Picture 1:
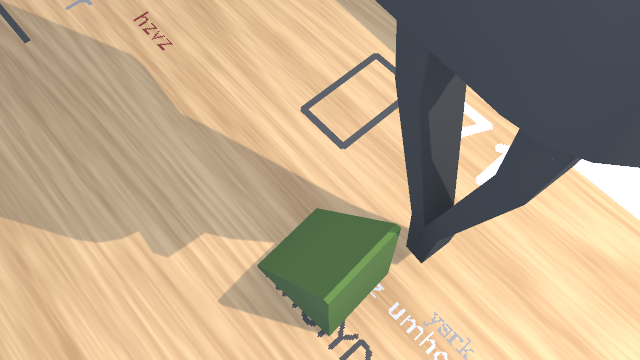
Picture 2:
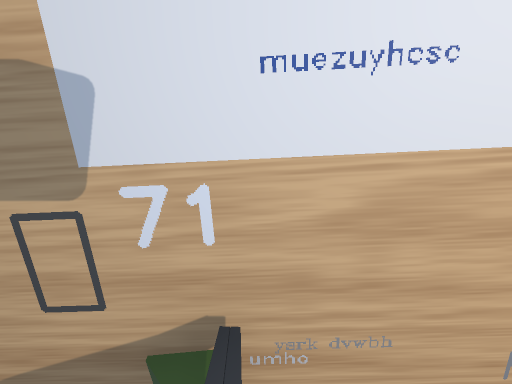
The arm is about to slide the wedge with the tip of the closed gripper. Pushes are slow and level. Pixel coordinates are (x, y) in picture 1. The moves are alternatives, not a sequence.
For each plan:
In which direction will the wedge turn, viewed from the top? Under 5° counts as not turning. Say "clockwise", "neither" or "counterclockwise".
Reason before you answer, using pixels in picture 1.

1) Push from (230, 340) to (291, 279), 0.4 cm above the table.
Center of mass: (333, 266)
Looking along the push, its line passes 1.1 cm left of the center of mass.
Pushing on the left turns it clockwise.
Answer: clockwise

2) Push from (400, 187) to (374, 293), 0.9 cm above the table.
Center of mass: (333, 266)
Looking along the push, its line passes 1.7 cm left of the center of mass.
Pushing on the left turns it clockwise.
Answer: clockwise

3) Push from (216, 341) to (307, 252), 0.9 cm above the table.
Center of mass: (333, 266)
Looking along the push, its line passes 1.3 cm left of the center of mass.
Pushing on the left turns it clockwise.
Answer: clockwise
